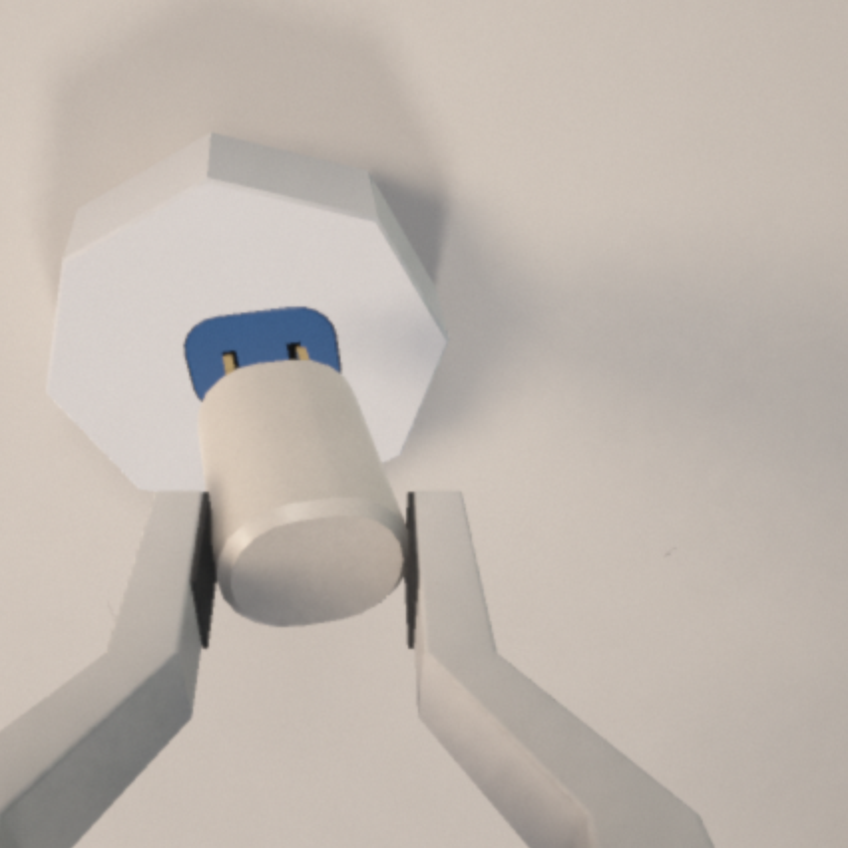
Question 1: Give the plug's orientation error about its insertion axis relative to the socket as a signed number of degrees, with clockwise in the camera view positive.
6°
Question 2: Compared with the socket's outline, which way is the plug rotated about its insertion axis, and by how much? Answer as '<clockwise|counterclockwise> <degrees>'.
clockwise 6
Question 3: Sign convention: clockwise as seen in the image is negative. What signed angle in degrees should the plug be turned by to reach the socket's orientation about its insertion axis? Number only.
6
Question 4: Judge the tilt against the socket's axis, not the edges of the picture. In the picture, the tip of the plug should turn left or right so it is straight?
right
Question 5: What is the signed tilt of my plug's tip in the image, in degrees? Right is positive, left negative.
-7°
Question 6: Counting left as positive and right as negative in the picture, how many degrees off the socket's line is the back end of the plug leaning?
-7°
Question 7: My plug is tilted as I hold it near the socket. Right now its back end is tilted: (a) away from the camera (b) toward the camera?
b
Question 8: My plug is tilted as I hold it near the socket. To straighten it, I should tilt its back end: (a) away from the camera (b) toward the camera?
a
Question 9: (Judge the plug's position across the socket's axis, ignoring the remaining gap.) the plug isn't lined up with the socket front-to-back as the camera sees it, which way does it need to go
back, away from the camera
